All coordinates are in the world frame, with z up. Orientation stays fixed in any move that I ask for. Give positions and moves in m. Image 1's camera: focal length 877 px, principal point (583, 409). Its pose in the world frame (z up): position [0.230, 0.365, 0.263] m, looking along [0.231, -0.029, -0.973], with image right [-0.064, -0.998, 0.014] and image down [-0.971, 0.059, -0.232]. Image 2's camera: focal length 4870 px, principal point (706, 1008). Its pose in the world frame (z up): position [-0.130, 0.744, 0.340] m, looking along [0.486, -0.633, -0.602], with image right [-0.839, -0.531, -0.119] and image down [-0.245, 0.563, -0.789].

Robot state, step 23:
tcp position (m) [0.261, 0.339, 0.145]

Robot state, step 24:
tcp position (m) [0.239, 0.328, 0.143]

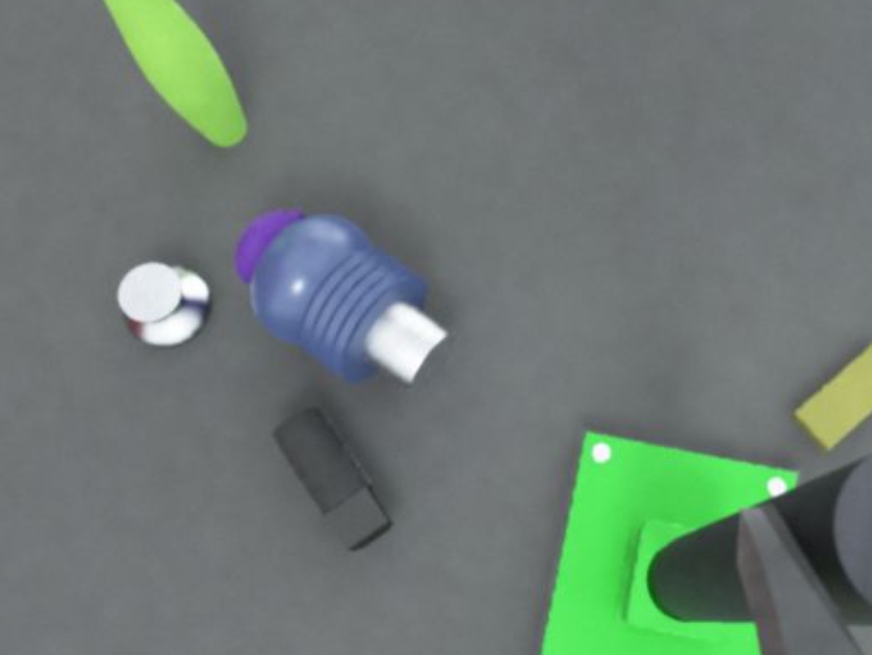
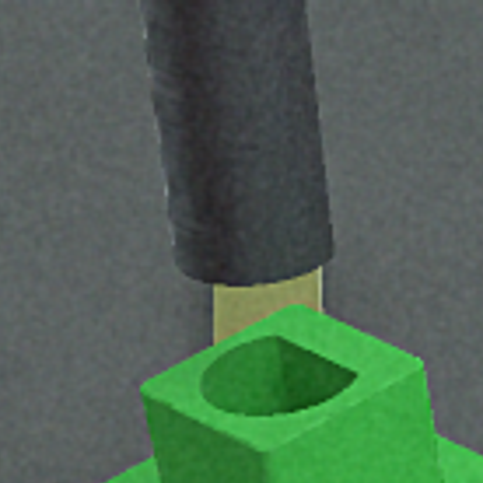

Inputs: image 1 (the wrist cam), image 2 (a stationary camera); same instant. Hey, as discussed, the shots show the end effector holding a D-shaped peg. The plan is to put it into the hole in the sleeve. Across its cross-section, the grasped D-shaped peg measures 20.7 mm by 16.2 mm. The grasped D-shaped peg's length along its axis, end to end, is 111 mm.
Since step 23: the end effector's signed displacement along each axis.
[-0.022, -0.011, -0.002]

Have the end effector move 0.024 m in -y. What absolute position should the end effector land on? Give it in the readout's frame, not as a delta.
[0.239, 0.304, 0.143]
